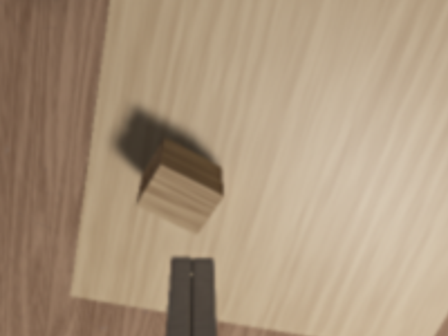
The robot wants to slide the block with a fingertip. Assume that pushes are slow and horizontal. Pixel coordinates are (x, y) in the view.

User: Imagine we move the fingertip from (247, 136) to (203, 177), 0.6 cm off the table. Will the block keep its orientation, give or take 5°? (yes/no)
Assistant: no
